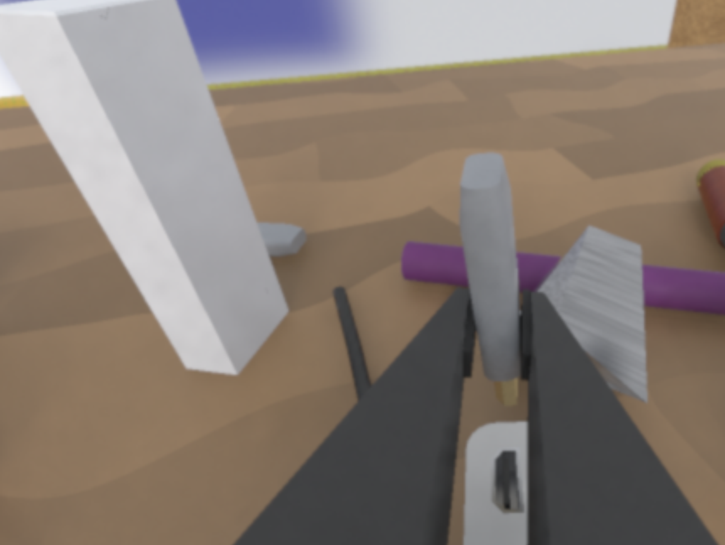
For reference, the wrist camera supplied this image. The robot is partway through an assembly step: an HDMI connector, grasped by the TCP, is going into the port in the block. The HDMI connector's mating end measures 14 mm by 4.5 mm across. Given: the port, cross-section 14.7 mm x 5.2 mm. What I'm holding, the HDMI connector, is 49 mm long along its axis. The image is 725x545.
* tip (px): x=507, y=381
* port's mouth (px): x=506, y=478
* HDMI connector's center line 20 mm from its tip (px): x=499, y=312
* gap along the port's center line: 0.0187 m
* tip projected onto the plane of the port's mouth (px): x=506, y=433
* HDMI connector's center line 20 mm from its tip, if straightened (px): x=508, y=311
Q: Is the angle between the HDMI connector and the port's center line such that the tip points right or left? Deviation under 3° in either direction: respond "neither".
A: right
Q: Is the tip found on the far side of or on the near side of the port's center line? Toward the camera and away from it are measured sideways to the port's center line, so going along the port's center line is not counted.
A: far side
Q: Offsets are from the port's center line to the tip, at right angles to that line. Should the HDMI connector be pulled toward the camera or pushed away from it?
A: pulled
